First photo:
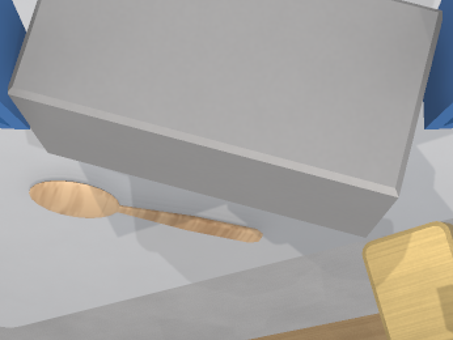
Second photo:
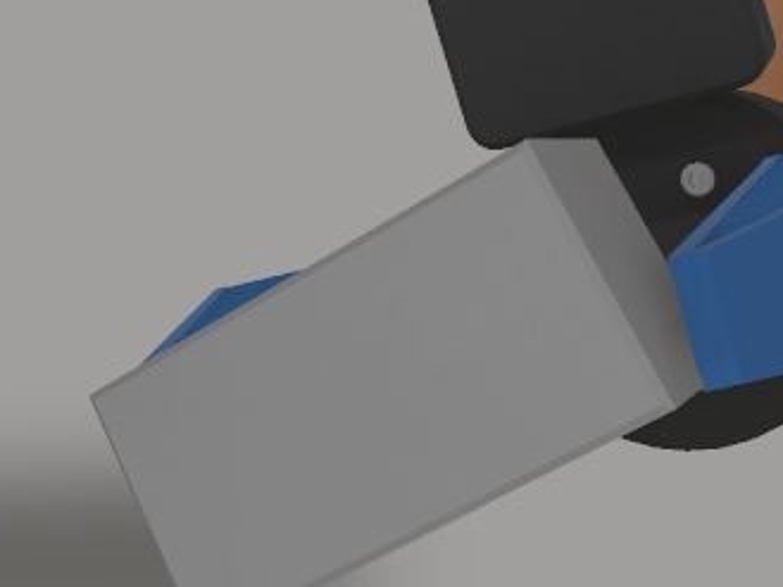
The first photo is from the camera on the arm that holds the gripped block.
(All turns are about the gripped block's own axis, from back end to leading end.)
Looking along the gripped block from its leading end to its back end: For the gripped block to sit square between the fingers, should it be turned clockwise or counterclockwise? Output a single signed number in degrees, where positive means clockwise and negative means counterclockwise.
15
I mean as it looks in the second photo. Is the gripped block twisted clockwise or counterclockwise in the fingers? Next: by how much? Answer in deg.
15° counterclockwise
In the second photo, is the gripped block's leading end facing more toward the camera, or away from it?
toward
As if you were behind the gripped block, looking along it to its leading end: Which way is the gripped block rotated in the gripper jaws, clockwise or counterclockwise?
clockwise
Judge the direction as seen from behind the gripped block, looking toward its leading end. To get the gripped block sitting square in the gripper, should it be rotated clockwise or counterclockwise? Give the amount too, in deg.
15° counterclockwise
